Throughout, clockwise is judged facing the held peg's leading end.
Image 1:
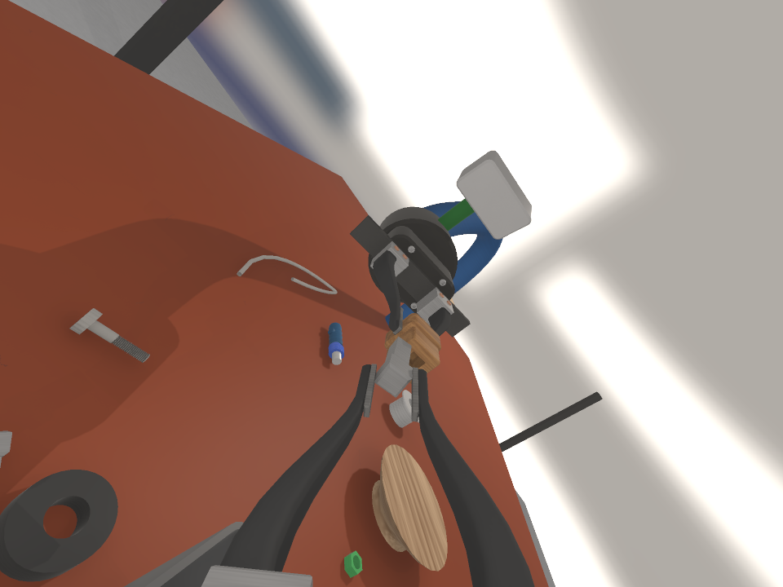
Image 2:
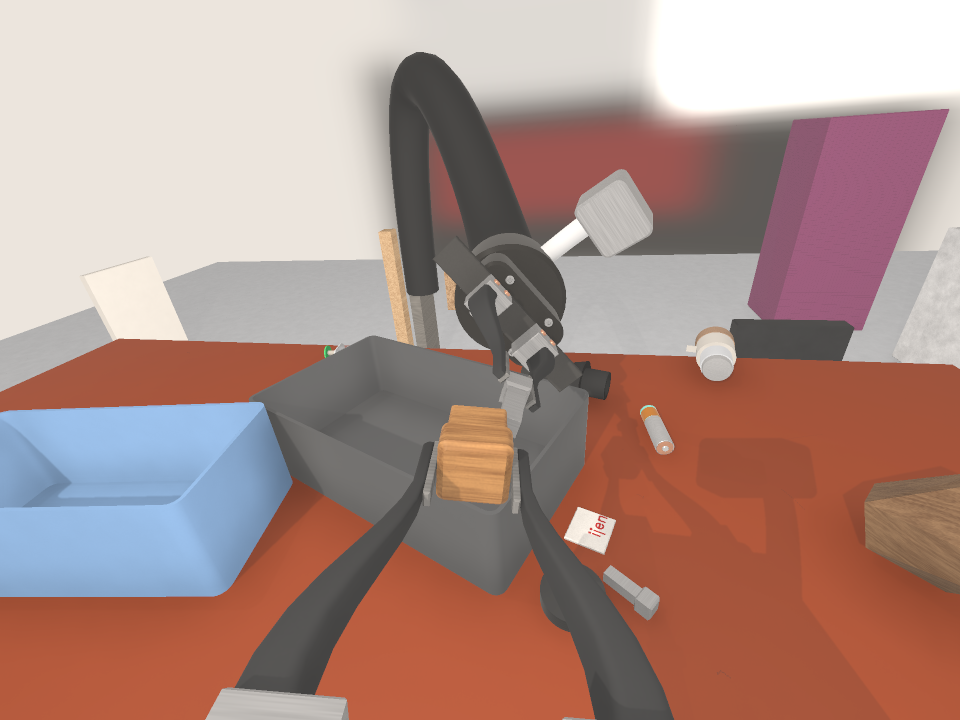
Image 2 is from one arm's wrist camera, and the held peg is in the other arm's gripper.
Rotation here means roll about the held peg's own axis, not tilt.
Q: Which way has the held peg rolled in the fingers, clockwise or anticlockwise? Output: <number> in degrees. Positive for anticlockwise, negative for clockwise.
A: 32
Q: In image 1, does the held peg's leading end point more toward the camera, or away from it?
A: Away
